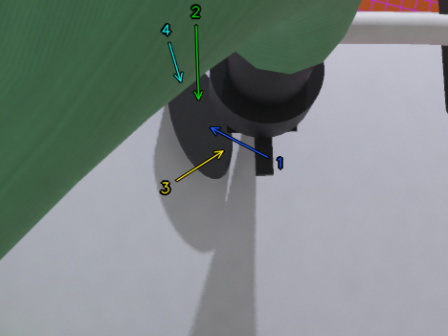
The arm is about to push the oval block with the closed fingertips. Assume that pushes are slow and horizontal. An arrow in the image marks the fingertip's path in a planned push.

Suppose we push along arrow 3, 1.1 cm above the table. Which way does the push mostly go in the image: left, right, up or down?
right

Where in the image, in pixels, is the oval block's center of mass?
[199, 119]

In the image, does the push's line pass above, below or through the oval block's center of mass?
Below it

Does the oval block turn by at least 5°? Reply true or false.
true
